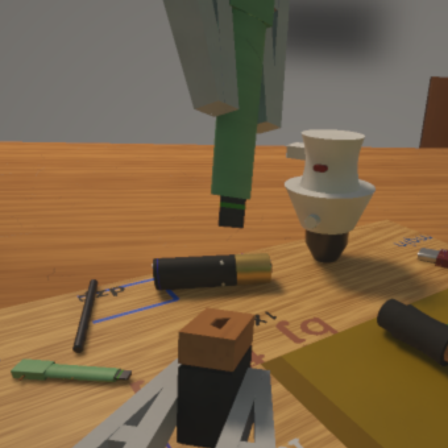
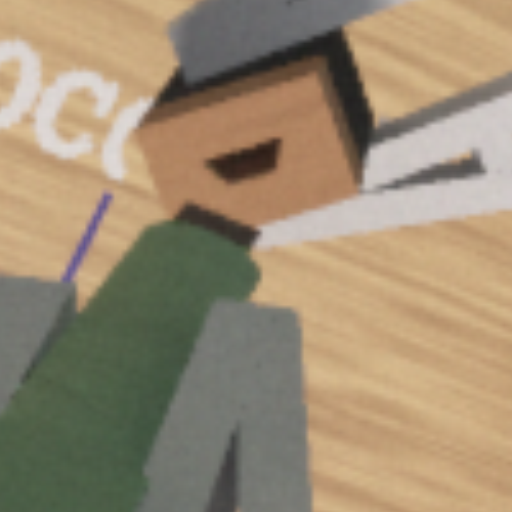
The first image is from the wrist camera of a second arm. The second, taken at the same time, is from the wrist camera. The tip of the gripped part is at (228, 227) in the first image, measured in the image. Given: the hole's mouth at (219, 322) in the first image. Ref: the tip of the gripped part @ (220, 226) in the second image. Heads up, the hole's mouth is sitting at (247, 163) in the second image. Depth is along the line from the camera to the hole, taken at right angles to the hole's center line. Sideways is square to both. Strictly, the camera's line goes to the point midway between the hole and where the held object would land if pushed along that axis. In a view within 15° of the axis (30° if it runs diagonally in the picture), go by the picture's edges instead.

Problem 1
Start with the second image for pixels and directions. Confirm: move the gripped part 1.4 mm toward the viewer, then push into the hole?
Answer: Not yet. That move goes the wrong way. Tilt the gripped part's back end 4° to the right and 4° toward the viewer, pivoting on its tip. Roll it 40° anticlockwise, as seen from its back end. Shift the gripped part 1.4 mm away from the viewer. Then push it straight in.
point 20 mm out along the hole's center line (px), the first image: (224, 217)
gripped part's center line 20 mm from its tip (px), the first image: (238, 106)
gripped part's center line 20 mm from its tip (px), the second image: (135, 356)
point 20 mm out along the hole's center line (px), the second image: (209, 252)
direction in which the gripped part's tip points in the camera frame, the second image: [0.06, -0.26, 0.96]
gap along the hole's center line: 18.6 mm
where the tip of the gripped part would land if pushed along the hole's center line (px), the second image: (254, 147)
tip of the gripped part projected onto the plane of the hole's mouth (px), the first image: (223, 324)
